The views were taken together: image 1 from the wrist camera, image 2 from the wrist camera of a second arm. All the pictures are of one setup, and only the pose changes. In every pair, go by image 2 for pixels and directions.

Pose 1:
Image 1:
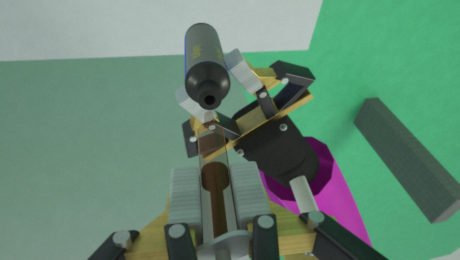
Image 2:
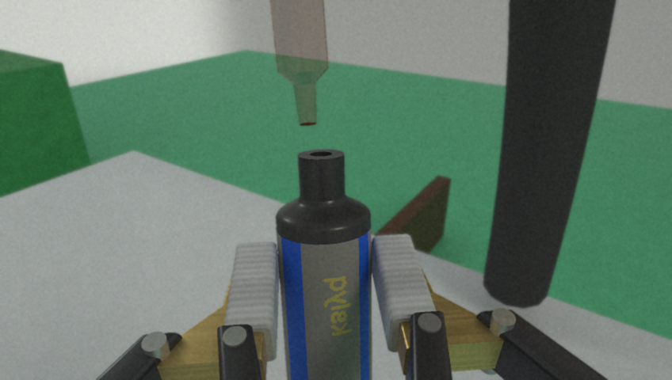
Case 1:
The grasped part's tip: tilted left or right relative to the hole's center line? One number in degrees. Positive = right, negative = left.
3

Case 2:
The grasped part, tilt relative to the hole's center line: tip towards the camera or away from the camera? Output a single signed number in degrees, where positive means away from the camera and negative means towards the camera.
3

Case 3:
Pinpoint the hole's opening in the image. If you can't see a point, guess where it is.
(320, 154)

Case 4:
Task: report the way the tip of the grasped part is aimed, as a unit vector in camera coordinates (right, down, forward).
[0.07, 0.94, 0.35]

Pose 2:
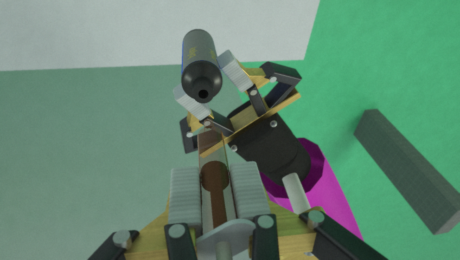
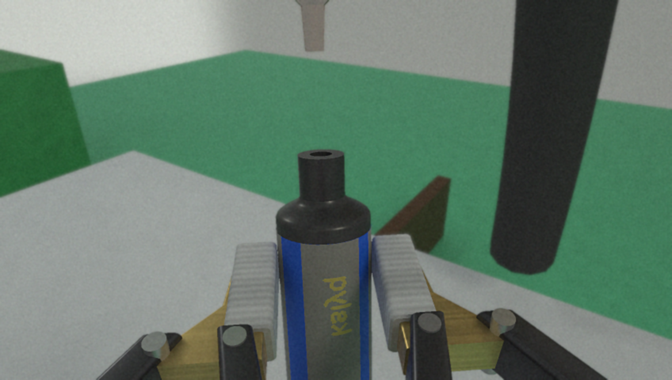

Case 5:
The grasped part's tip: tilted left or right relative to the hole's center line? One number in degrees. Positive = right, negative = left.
0

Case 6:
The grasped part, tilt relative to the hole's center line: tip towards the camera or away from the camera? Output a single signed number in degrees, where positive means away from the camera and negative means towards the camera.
0

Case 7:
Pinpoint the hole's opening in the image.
(320, 154)

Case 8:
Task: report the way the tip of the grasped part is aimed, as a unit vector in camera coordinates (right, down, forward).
[0.03, 0.96, 0.29]

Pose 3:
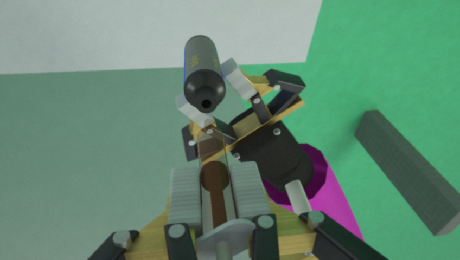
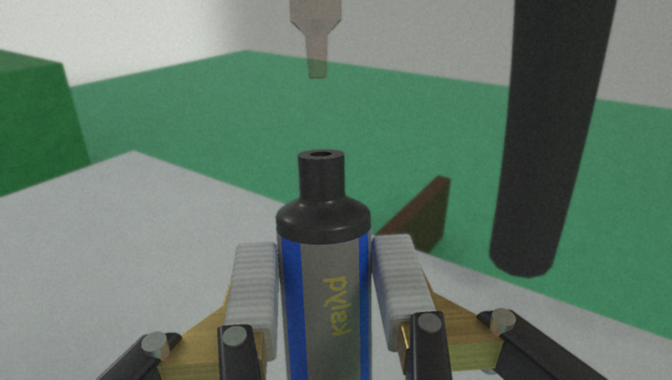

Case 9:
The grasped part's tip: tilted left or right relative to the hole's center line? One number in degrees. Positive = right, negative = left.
0

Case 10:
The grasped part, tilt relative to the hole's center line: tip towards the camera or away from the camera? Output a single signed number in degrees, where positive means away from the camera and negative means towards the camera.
0

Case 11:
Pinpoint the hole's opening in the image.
(320, 154)

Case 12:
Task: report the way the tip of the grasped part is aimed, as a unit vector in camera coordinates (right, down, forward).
[0.03, 0.96, 0.29]
